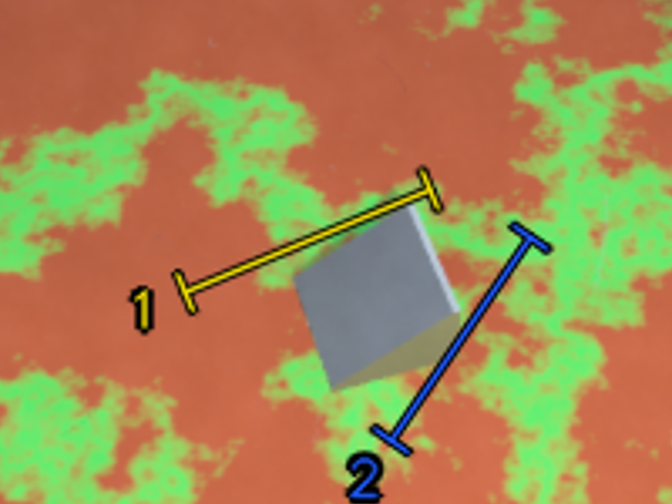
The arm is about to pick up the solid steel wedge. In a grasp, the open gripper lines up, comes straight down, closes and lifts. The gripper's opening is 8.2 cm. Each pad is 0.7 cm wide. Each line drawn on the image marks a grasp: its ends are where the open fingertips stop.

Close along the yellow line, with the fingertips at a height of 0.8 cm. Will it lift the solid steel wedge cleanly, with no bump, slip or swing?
No
